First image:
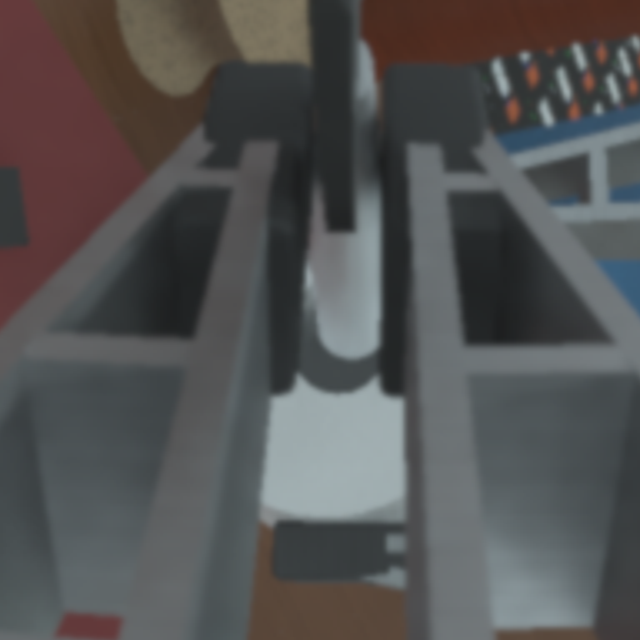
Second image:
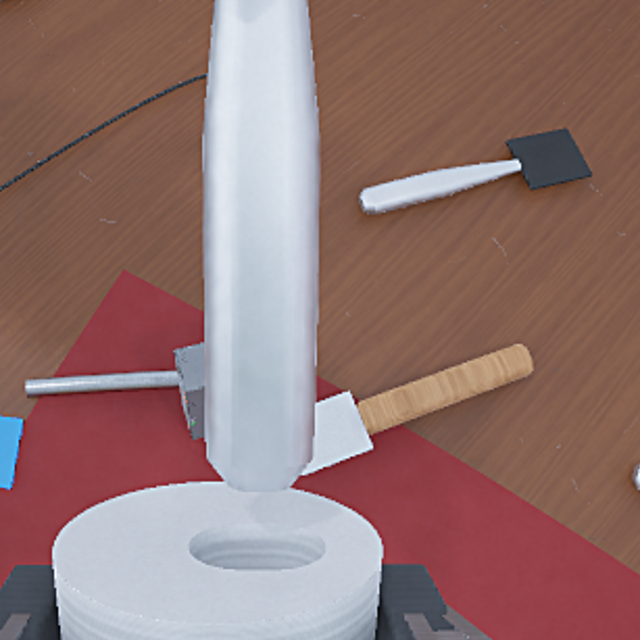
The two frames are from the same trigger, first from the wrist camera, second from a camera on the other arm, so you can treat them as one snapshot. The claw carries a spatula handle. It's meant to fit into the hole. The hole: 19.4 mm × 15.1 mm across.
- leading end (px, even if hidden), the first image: x=352, y=318
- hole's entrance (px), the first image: x=338, y=334
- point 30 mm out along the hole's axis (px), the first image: x=335, y=284
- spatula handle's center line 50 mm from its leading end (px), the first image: x=349, y=213
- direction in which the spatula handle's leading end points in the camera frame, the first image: [0.01, 0.46, 0.89]
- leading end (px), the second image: x=259, y=483
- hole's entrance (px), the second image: x=257, y=545
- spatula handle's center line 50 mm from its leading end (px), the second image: x=261, y=95
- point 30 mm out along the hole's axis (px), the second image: x=259, y=332
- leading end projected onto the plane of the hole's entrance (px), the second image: x=258, y=552
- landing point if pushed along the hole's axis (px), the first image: x=352, y=333
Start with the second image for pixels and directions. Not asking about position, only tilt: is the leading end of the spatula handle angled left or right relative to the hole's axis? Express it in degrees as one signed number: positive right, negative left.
0
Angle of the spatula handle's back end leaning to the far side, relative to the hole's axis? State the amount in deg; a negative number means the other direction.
0
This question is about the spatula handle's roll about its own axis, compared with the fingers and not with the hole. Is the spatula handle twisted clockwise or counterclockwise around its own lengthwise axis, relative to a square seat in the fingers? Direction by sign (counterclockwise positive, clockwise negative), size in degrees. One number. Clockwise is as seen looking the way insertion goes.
0
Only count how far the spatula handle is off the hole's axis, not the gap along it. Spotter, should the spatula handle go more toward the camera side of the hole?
No
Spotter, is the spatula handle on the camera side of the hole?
Yes
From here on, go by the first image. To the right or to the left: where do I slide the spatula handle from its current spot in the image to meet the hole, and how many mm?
To the left, 2 mm
